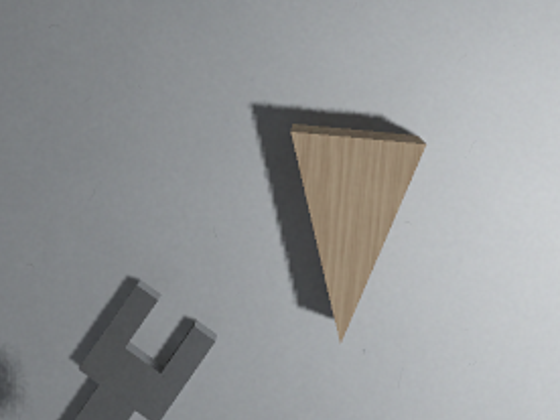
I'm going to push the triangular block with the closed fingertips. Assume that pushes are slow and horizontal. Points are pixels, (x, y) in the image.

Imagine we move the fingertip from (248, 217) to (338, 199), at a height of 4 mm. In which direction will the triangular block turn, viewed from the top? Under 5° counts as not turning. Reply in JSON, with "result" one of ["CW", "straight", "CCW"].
{"result": "straight"}
